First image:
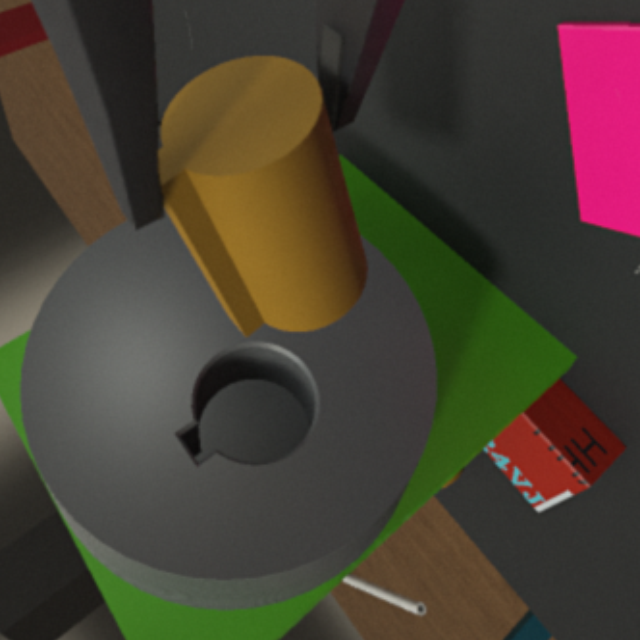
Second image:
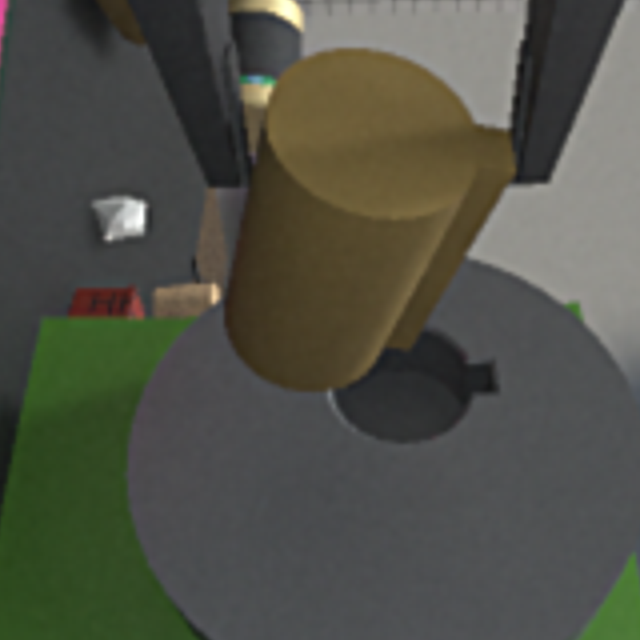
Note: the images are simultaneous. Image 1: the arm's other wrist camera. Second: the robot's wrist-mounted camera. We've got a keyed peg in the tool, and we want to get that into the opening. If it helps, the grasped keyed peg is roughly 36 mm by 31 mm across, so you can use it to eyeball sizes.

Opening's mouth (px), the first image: [255, 399]
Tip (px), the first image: [304, 273]
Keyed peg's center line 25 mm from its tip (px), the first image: [279, 212]
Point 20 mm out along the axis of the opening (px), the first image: [256, 361]
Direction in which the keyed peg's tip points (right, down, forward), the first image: [0.26, 0.66, 0.71]
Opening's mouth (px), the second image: [401, 379]
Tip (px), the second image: [304, 317]
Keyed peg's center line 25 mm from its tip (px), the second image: [330, 247]
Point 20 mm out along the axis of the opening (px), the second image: [402, 326]
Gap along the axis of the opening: 33 mm
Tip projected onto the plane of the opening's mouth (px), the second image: [315, 407]
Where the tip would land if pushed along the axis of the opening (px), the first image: [296, 342]

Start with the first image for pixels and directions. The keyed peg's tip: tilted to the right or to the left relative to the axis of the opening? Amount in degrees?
16° right

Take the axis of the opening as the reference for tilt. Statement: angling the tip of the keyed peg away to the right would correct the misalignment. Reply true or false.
false

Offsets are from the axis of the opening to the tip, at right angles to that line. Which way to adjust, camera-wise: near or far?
Near.

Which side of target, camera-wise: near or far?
Far.

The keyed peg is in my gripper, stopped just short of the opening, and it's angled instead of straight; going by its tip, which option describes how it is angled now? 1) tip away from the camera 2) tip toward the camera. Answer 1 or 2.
1

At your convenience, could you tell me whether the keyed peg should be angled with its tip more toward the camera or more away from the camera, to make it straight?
Toward

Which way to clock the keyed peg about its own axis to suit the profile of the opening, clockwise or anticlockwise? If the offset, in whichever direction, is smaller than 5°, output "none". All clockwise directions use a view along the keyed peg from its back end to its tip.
none

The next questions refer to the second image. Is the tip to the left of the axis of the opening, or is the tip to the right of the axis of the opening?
Left
